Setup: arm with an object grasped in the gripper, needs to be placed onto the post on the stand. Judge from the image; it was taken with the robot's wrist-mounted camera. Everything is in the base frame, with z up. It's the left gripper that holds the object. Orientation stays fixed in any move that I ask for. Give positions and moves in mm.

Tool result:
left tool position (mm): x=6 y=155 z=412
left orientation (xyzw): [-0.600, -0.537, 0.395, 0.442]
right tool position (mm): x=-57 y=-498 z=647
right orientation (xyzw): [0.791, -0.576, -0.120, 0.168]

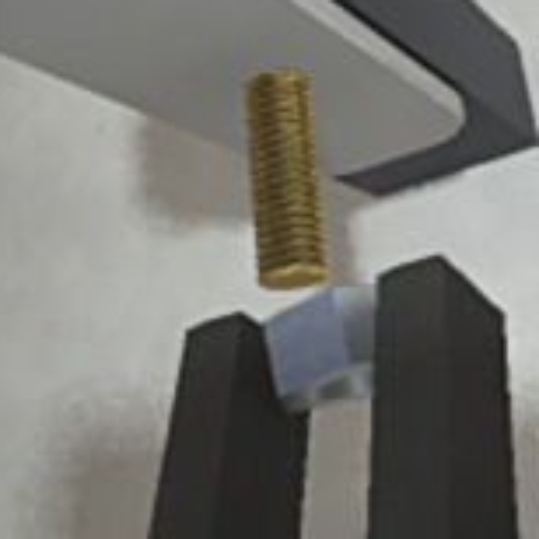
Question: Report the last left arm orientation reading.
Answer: [-0.600, -0.537, 0.395, 0.442]

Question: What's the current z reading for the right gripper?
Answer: 647 mm

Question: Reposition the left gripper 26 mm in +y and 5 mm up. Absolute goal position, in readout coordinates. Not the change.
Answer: x=6 y=181 z=417
